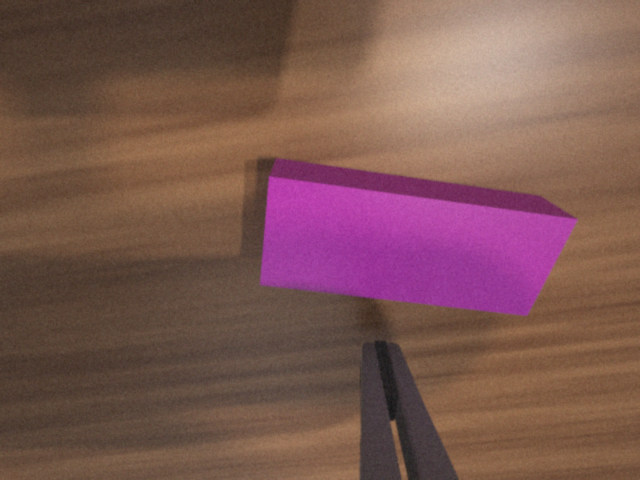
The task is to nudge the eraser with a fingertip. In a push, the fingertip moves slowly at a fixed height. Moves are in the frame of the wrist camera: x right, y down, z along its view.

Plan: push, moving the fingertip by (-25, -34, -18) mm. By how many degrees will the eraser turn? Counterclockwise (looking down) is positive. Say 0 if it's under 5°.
-27

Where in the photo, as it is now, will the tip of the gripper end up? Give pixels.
(260, 202)

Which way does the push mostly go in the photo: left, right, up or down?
up

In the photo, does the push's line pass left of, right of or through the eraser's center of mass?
Left of it

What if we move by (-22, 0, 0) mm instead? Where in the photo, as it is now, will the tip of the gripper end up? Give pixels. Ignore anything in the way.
(286, 353)
